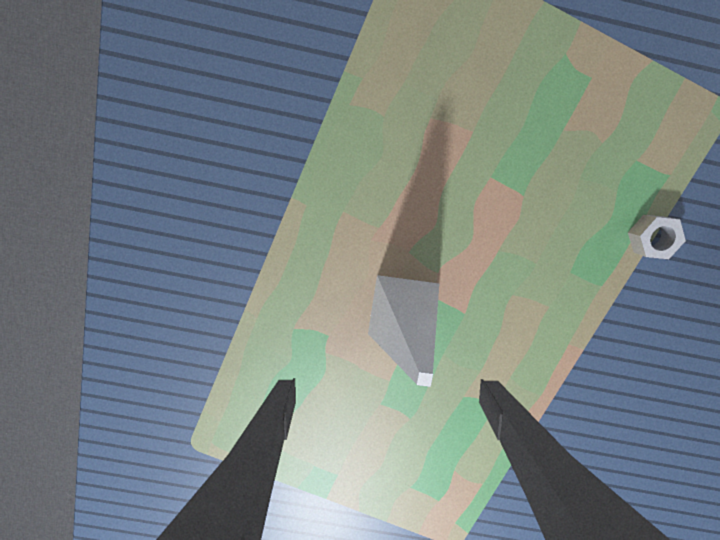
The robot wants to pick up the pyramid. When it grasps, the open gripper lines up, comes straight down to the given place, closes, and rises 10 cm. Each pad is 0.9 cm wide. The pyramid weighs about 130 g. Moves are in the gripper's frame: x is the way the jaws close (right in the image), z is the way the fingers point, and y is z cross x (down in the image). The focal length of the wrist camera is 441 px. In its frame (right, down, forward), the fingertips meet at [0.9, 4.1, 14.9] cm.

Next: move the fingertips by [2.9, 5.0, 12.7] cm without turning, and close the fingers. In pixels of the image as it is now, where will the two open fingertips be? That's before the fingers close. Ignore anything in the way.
[369, 359] and [465, 359]

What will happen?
It's held firmly, and lifts cleanly.
